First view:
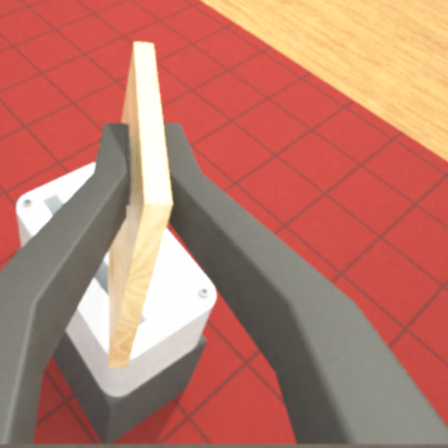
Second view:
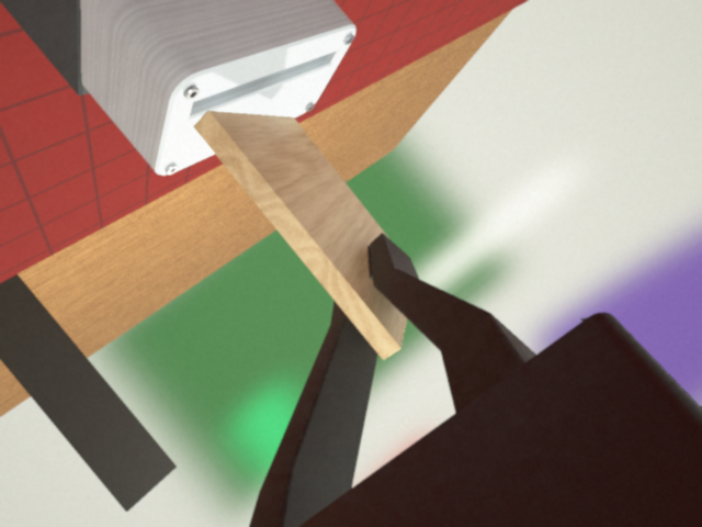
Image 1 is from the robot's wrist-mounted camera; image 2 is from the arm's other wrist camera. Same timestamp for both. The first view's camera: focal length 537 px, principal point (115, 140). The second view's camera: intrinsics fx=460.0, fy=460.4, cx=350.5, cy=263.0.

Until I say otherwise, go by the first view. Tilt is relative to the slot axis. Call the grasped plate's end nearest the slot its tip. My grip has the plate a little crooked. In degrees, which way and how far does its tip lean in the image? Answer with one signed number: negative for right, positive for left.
3°
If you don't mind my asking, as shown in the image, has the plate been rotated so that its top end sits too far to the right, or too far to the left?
Its top end sits 3° too far to the right.
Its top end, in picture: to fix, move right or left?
left
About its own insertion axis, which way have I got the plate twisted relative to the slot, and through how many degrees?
Clockwise, through 33 degrees.
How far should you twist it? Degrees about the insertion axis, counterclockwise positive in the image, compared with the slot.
+33
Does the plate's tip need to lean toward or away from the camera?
It needs to lean away from the camera.
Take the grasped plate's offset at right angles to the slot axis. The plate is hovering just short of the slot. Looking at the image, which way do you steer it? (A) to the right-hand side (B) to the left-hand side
B
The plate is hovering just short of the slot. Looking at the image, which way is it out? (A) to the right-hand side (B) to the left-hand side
A
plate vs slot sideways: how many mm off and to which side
10 mm, right
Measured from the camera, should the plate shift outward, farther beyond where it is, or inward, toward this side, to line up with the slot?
Outward
